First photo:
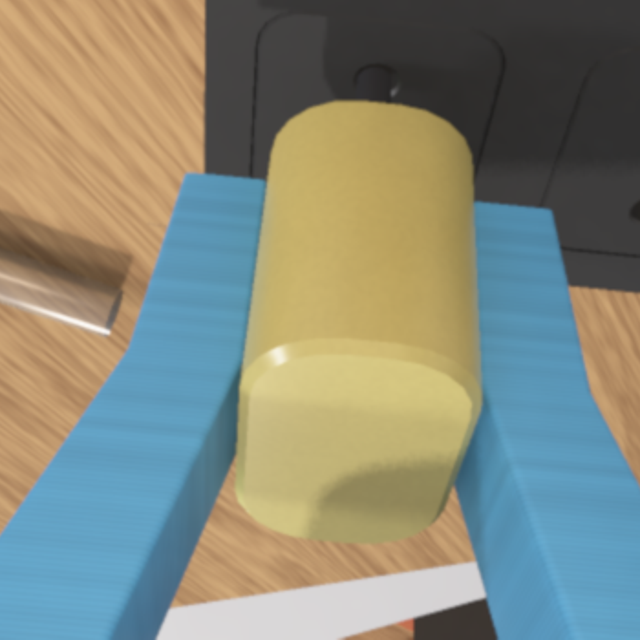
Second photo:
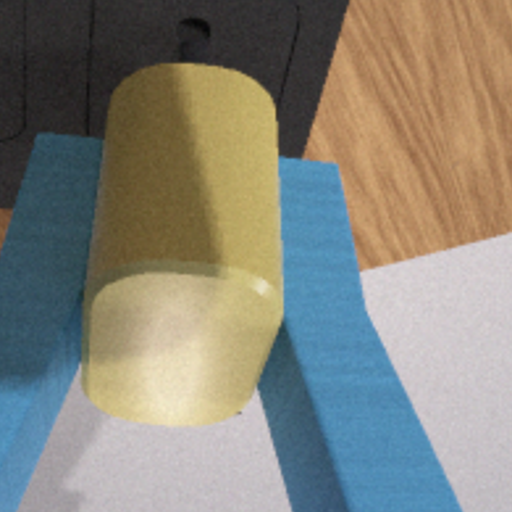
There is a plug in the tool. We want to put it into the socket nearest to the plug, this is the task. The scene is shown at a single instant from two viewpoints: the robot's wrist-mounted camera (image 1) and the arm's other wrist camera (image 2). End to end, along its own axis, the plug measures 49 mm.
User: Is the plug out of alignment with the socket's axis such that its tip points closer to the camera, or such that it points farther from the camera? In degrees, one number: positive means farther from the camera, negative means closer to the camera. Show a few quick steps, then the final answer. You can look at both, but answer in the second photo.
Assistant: If it were straight, the plug would be seen about 43° from end-on
It's seen about 43° from end-on
Its tail end leans 43 - 43 = 0°
So: 0
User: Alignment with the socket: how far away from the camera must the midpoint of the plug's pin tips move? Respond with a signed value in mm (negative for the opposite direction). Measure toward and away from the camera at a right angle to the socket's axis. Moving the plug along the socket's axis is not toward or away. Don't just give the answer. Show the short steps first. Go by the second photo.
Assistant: The second photo: tip at (187, 90), socket at (186, 78)
The first photo: tip at (366, 131), socket at (368, 134)
Let g be the gap along the axis, d the offset away from the second photo's camera, and s the offset to the right in the second photo
s ≈ 0.3 mm
In the second photo it looks 1.9 mm out along the axis: 0.68 g + 0.74 d = 1.9
In the first photo it looks -0.4 mm out along the axis: 0.69 g - 0.72 d = -0.4
Solving: g = 1.1 mm, d = 1.6 mm
So: -1.6
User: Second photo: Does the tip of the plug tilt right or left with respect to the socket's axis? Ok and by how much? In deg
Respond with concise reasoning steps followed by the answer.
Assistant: Tip at (187, 90)
30 mm back along its center line: (180, 239)
If it were straight, that would be at (180, 239)
The difference has a component of 0.0 px left
At about 7.24 px/mm, that's 0.0 / 7.24 = 0.0 mm
Its tail end leans asin(0.0 / 30) = 0° that way
So: 0°
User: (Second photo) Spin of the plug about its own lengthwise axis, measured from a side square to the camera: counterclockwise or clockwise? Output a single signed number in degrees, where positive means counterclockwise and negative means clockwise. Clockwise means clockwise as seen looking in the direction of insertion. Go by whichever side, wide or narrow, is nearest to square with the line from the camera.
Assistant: -4
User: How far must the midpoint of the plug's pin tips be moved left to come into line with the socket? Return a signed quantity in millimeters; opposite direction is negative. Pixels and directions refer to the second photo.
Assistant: +0.3
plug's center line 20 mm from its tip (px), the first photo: (360, 245)
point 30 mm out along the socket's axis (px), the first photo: (359, 312)
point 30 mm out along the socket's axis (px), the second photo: (178, 226)
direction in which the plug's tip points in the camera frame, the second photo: [0.05, -0.74, 0.67]
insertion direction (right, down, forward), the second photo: [0.05, -0.74, 0.67]
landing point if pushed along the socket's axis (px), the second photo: (188, 85)
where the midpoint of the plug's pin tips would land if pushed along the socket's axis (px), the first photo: (366, 125)
